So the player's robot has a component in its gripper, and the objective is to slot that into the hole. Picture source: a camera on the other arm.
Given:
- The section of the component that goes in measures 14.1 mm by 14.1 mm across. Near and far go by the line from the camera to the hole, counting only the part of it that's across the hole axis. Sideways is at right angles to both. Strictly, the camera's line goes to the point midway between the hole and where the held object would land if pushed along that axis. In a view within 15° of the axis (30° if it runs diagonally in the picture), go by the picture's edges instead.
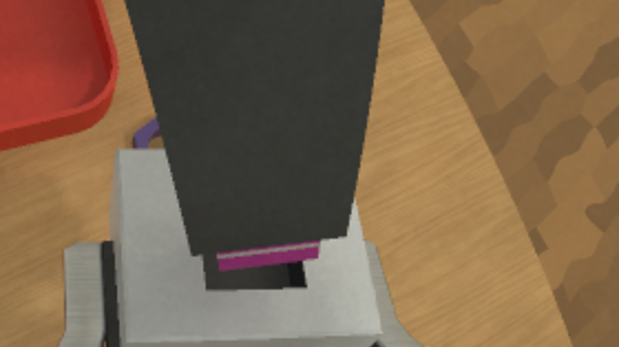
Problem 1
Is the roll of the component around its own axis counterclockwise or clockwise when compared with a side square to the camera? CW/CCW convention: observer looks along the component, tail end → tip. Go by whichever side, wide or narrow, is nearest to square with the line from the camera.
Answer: Counterclockwise
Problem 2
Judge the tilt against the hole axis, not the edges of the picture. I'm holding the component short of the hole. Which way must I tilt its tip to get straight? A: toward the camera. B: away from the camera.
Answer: A
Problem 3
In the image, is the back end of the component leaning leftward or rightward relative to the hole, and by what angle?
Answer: Leftward, 11.2°
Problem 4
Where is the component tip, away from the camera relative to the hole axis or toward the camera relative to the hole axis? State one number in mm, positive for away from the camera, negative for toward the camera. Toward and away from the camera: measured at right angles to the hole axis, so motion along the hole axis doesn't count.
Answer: -2
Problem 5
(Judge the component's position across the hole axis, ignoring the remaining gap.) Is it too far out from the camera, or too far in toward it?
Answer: Too far in toward the camera, 2 mm.
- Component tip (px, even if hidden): (262, 222)
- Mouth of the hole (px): (251, 242)
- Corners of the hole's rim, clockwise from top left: (195, 198), (291, 198), (307, 288), (205, 290)
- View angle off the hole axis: 31.0 deg
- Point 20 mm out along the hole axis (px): (281, 172)
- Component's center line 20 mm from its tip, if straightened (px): (297, 141)
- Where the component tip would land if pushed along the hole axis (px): (249, 251)
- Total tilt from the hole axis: 14.5 deg
